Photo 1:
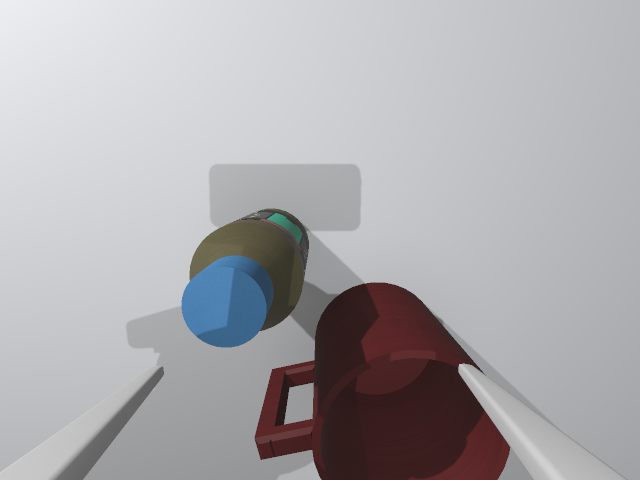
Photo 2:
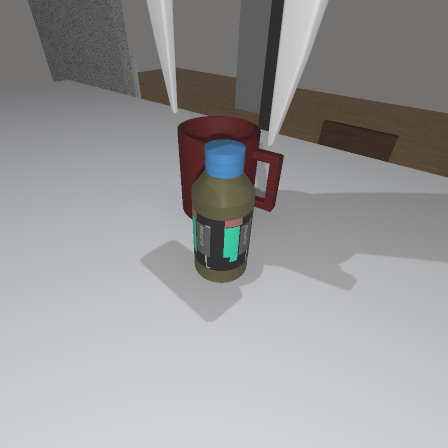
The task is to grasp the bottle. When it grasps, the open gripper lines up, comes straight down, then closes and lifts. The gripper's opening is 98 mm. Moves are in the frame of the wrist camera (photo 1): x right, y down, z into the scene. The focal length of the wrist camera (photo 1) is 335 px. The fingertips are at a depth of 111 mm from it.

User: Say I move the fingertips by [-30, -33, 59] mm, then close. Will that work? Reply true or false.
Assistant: true

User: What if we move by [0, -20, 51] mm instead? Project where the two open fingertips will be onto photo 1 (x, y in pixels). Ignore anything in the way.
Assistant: [212, 288] and [415, 287]

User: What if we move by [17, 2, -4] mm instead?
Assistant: [209, 381] and [516, 378]
